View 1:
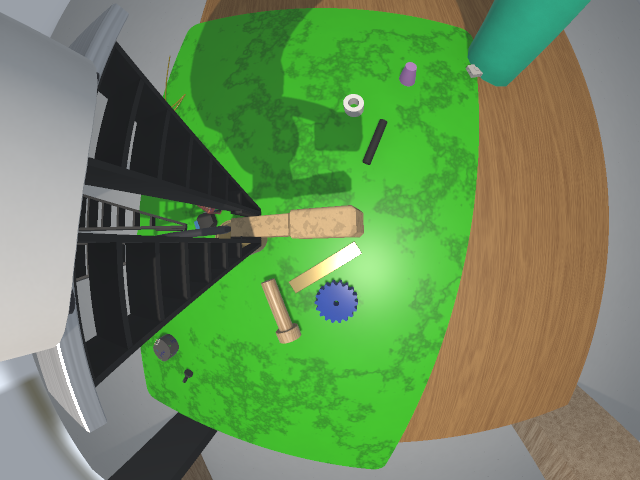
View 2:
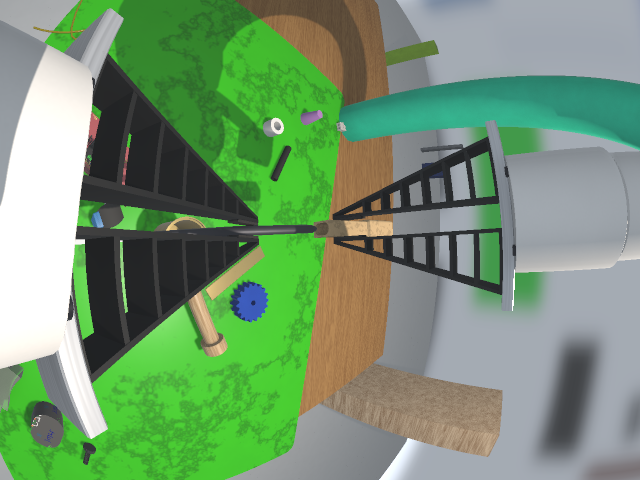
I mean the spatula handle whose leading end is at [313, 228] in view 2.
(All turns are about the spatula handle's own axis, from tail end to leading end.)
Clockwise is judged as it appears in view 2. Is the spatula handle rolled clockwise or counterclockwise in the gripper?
clockwise
